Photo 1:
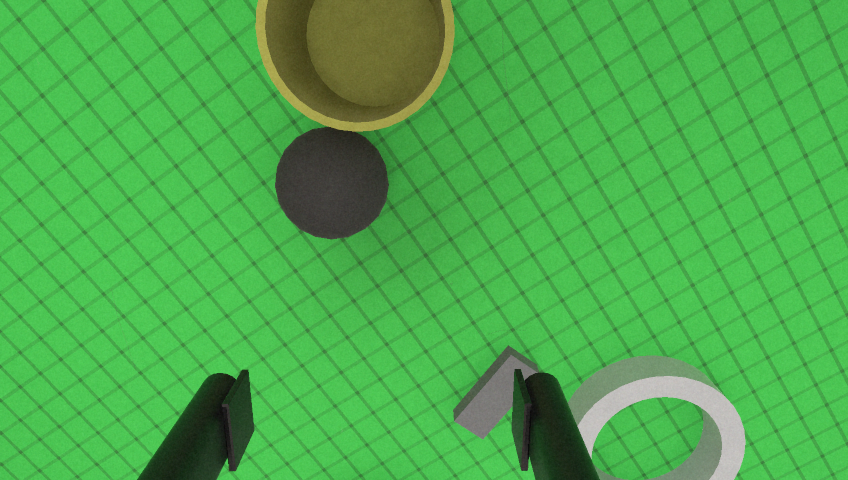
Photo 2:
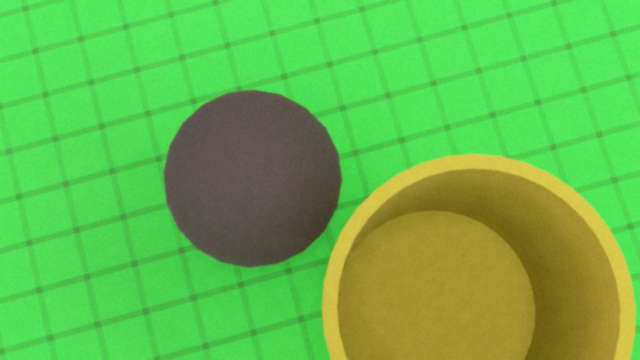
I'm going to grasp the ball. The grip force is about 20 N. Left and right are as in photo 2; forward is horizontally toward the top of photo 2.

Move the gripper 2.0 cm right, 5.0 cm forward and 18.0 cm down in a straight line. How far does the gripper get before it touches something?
About 15.8 cm
